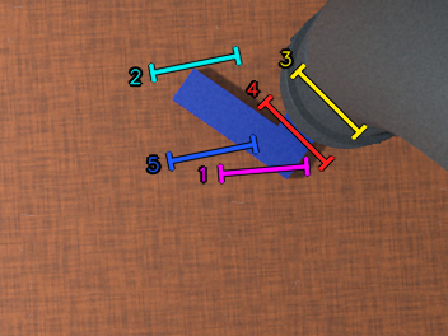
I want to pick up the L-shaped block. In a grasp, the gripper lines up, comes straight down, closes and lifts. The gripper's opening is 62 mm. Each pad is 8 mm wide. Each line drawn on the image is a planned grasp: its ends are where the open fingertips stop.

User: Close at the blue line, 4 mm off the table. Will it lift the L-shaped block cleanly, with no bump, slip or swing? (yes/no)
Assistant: no
